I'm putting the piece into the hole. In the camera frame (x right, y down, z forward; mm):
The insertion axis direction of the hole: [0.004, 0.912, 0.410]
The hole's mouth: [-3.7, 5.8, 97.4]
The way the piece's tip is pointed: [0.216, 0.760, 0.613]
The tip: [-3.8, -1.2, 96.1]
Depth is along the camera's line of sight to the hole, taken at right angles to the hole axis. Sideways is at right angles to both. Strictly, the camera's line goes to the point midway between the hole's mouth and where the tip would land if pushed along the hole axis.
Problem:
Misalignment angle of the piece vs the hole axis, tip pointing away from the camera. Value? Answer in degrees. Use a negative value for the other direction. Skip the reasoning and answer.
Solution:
14
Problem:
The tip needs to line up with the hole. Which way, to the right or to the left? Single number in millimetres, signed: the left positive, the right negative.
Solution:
0.0
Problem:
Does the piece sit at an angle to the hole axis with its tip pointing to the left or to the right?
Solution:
right
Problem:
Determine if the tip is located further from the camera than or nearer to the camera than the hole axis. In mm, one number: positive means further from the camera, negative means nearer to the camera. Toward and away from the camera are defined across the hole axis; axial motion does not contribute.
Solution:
1.6
